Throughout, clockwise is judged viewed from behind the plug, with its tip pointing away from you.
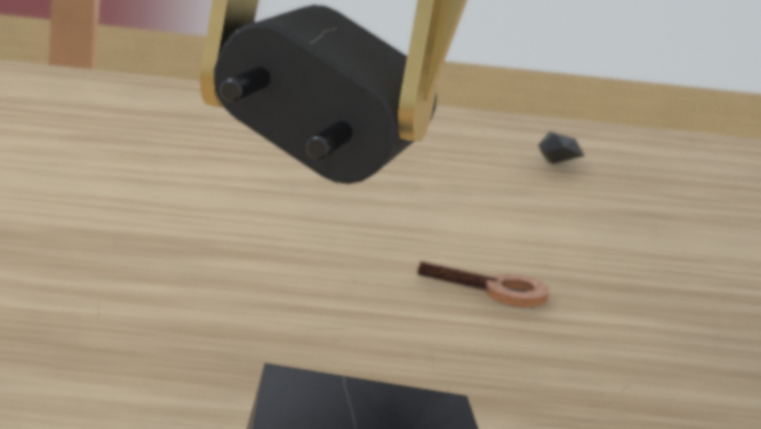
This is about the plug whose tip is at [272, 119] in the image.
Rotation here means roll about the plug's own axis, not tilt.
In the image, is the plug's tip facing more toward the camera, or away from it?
Toward

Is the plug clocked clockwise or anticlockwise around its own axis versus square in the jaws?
Anticlockwise
